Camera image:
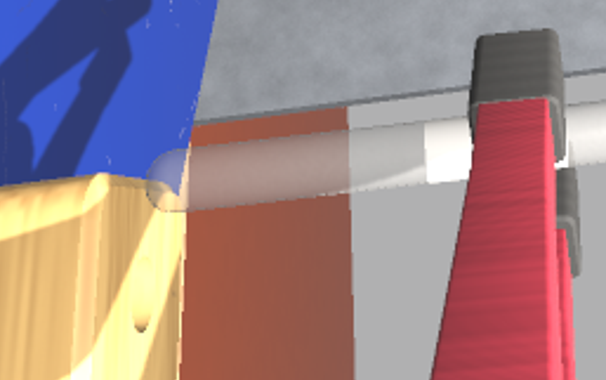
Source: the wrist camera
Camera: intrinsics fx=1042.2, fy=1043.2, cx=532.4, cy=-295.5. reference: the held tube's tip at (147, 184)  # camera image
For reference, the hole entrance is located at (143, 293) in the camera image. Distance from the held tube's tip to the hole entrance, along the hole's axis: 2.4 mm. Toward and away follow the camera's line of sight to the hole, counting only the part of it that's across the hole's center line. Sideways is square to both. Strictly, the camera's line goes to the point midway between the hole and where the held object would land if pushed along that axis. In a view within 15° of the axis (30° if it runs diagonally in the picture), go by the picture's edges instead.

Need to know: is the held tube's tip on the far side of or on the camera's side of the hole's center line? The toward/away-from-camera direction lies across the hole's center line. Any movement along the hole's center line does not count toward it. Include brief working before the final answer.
Tip at (147, 184), hole at (143, 293)
Gap along the axis ≈ 2.4 mm
Pushed straight in, it lands at (130, 186)
Its miss has a component of 16.6 px towards the camera
Scale that way ≈ 2.51 px/mm
Offset = 16.6 / 2.51 = 6.6 mm
Final answer: camera's side
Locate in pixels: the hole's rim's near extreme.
(131, 297)
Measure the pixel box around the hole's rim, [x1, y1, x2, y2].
[130, 255, 154, 333]
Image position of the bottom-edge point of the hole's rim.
(142, 333)
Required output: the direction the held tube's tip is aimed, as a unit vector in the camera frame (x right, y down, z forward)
[-0.99, 0.09, -0.05]
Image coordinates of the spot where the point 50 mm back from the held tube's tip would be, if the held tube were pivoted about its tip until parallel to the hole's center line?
(497, 137)
